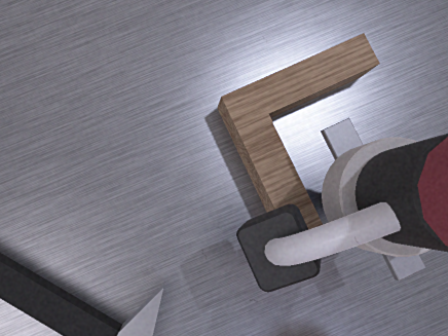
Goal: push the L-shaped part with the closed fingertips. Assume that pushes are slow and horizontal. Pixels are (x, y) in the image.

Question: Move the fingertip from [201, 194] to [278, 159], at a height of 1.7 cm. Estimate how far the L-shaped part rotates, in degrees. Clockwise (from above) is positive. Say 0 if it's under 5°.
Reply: -7

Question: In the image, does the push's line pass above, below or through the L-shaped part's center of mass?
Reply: Below it

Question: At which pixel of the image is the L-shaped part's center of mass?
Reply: [286, 126]

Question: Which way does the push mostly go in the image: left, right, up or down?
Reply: right
